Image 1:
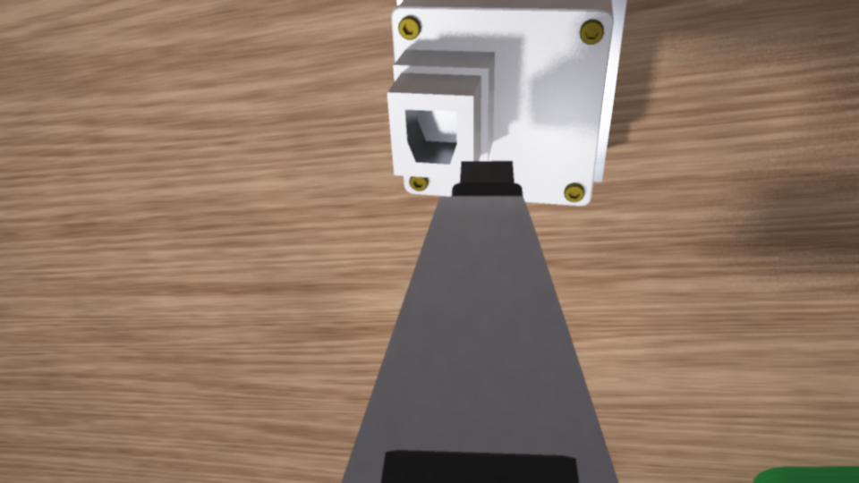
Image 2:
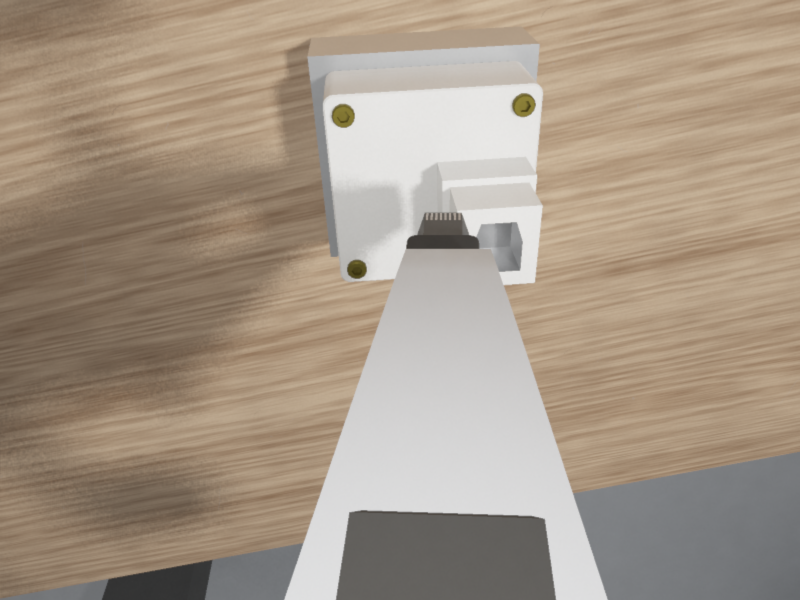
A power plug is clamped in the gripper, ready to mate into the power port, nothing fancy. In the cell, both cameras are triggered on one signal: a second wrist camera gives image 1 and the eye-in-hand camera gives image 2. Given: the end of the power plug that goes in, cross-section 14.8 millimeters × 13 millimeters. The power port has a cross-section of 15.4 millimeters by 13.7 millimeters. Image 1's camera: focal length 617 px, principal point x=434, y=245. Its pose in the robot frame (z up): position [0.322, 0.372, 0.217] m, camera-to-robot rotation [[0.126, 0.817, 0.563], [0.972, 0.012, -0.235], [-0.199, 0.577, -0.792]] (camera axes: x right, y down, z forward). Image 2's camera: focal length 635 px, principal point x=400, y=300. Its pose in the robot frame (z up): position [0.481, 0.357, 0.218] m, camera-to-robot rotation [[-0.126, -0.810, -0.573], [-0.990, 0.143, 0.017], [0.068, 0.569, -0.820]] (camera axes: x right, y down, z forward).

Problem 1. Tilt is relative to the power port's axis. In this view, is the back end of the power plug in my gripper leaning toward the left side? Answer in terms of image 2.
Yes
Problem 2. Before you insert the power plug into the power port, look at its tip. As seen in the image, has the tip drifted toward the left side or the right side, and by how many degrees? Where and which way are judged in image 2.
The right side, 7.5 degrees
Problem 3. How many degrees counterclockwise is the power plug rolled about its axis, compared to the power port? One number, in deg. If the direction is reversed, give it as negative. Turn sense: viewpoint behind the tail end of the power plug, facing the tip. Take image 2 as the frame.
0.0
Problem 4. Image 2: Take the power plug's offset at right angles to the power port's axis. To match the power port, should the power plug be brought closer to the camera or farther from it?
Farther
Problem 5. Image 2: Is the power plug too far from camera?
No
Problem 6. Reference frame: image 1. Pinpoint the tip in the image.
x=486, y=185
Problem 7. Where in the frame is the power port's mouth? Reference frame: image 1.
x=431, y=137
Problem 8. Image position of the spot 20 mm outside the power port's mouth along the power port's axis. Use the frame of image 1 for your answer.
x=414, y=174
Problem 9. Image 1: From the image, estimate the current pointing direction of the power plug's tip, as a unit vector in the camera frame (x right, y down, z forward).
[0.07, -0.58, 0.81]
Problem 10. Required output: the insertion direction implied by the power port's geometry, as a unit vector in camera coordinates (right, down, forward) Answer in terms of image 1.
[0.20, -0.58, 0.79]
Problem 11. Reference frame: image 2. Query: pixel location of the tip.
x=443, y=238
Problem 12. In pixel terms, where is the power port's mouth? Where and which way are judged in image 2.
x=497, y=248
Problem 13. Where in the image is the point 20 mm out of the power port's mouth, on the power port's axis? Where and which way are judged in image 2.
x=513, y=289
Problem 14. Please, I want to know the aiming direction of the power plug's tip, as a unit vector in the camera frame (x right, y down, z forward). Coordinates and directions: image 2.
[0.07, -0.58, 0.81]
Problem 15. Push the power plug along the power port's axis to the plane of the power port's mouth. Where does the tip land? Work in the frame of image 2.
x=439, y=223
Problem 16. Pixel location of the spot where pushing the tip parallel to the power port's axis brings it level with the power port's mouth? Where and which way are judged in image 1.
x=490, y=170
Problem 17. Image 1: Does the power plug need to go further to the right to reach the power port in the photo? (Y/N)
N
